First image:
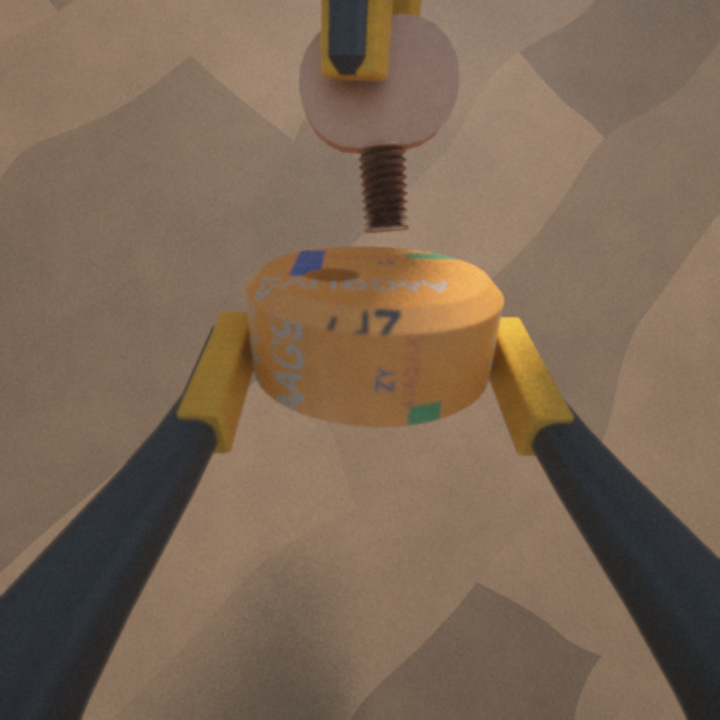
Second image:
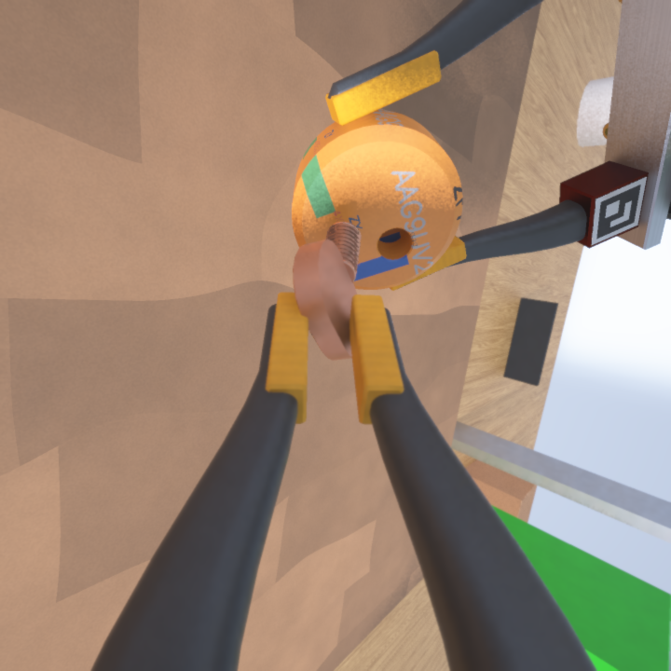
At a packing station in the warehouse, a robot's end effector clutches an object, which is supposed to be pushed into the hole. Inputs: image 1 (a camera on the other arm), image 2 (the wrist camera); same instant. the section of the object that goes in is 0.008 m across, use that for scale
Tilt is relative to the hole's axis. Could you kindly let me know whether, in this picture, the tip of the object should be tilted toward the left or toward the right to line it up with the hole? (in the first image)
The tip should be tilted toward the left.
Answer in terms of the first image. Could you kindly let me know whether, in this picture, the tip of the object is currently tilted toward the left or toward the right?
The tip is tilted toward the right.
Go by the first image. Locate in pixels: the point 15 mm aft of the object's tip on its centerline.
(381, 133)
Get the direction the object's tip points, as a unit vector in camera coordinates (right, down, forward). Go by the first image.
[0.07, 0.96, 0.28]
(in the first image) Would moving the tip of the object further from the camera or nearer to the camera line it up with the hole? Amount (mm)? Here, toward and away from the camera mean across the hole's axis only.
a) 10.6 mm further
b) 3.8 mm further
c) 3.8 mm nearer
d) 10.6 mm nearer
d
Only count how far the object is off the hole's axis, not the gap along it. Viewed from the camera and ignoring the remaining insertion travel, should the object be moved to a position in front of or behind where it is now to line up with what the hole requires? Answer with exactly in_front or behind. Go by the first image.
in_front
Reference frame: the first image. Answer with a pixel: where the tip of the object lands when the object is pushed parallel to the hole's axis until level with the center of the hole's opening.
(384, 258)
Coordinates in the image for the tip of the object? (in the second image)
(344, 235)
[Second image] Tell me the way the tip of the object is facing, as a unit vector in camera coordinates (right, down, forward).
[0.12, -0.77, 0.62]
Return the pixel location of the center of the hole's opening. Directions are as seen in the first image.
(332, 272)
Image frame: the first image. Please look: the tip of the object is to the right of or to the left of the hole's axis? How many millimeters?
8.6 mm right
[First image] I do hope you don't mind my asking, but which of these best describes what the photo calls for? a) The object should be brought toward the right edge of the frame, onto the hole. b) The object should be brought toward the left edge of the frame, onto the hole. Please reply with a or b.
b
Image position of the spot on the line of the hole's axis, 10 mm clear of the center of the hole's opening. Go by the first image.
(332, 203)
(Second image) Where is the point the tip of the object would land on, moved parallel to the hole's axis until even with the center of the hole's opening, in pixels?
(343, 226)
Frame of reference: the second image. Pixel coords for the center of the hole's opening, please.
(394, 245)
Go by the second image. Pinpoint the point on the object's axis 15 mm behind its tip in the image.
(335, 280)
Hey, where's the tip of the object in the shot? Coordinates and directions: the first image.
(386, 231)
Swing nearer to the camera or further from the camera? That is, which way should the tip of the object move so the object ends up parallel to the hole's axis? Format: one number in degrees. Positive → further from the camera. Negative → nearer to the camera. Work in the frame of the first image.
11
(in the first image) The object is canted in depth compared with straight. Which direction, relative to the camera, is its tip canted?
Toward the camera
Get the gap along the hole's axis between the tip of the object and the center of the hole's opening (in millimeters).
4.6
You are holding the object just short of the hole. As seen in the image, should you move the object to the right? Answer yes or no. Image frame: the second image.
Yes
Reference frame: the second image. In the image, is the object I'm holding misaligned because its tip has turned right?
Yes
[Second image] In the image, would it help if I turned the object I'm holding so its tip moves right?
No
